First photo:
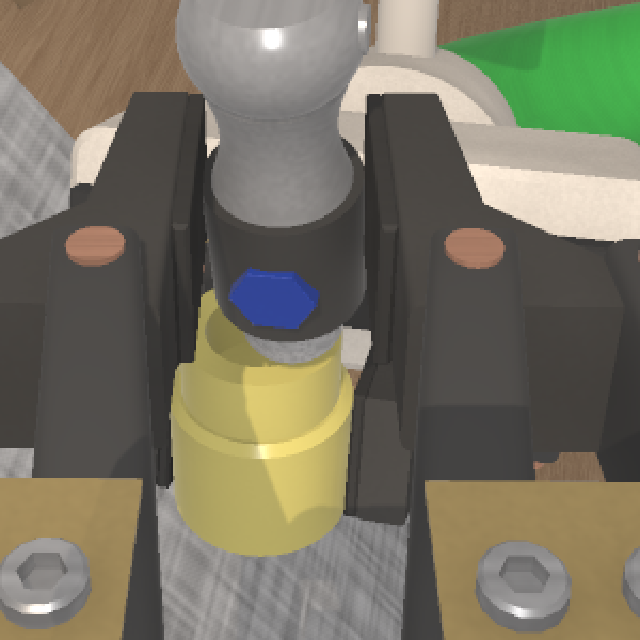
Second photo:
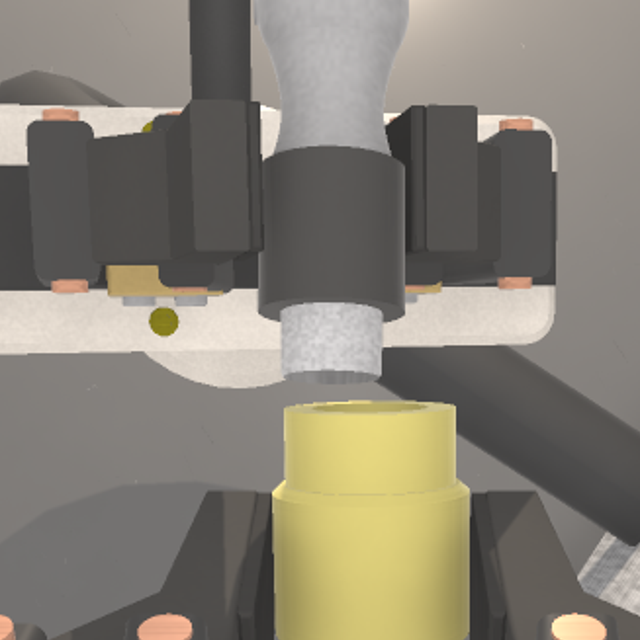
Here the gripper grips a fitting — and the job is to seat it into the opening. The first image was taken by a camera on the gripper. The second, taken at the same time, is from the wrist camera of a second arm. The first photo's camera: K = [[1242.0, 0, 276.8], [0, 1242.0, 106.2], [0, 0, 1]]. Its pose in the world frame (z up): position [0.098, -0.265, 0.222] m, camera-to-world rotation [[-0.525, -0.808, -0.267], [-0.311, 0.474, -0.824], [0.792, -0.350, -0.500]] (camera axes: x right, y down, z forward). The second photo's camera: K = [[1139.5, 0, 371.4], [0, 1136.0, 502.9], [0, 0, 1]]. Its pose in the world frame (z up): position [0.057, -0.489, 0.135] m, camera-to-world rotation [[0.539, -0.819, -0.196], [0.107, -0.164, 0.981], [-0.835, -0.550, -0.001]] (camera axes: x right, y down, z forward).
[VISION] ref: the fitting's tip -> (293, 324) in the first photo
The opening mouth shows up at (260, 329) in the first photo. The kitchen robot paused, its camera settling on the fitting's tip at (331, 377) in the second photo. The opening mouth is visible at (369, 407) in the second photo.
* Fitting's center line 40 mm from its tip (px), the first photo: (271, 35)
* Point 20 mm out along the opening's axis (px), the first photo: (259, 180)
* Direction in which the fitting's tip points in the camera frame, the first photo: [0.06, 0.75, 0.65]
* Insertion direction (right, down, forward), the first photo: [0.00, 0.87, 0.50]
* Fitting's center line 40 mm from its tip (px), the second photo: (333, 16)
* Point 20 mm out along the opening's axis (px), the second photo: (367, 216)
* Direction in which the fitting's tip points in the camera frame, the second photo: [0.00, 1.00, -0.03]
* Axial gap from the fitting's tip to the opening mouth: 3.1 mm
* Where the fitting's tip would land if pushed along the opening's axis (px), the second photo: (331, 406)
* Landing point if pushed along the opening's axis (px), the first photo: (292, 346)

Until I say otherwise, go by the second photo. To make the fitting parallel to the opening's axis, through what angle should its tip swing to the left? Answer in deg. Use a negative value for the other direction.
-1

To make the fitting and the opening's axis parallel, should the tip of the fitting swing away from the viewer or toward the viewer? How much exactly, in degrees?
Away, 11 degrees

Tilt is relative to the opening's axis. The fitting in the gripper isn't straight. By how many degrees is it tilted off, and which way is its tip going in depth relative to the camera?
11°, tip toward the camera

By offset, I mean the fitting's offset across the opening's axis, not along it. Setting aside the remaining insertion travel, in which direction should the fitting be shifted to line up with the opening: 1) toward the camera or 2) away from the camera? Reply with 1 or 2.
1

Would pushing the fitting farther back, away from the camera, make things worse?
Yes

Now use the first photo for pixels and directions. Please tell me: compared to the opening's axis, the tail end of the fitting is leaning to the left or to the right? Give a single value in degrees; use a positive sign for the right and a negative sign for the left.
-3
